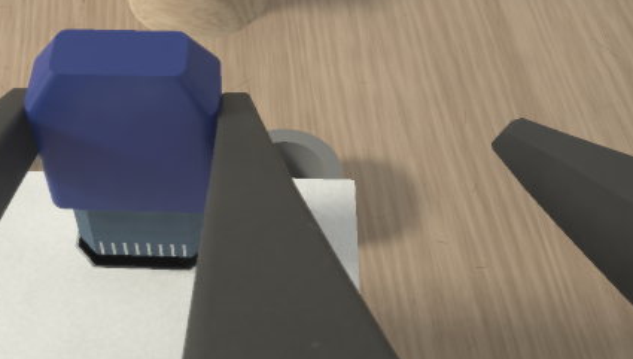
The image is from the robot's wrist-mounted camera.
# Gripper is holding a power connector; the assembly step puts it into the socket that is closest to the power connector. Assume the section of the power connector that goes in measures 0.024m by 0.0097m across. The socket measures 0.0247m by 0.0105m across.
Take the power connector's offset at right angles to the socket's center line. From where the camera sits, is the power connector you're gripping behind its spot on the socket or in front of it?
In front
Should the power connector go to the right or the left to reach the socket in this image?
The left
